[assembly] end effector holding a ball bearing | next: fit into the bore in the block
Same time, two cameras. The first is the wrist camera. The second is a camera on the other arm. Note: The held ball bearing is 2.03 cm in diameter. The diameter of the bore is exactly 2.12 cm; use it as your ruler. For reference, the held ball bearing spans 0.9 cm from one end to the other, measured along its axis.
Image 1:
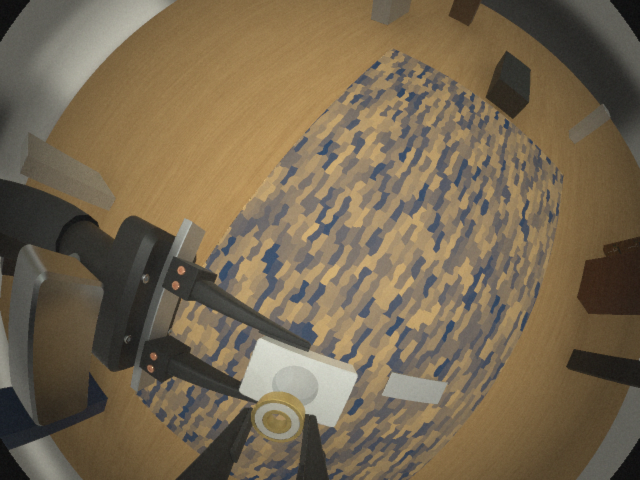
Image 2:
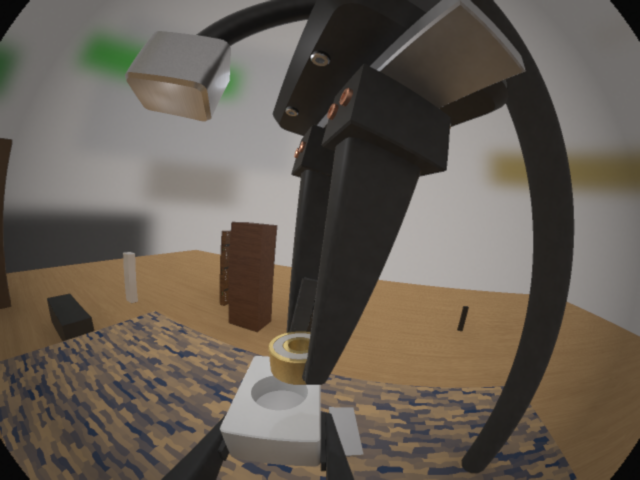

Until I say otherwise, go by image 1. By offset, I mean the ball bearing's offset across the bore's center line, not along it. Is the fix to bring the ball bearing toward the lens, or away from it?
Toward the lens, 8.4 mm.
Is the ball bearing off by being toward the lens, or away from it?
Away from the lens, 8.4 mm.
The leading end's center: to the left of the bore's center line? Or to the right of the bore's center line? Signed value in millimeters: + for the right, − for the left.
-2.0
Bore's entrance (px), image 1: [295, 386]
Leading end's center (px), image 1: [280, 412]
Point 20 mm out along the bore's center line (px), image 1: [289, 404]
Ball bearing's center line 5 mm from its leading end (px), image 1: [278, 417]
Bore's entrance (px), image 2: [279, 391]
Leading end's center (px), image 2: [300, 366]
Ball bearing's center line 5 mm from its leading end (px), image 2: [300, 354]
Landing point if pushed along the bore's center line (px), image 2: [302, 395]
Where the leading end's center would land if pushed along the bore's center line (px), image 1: [285, 400]
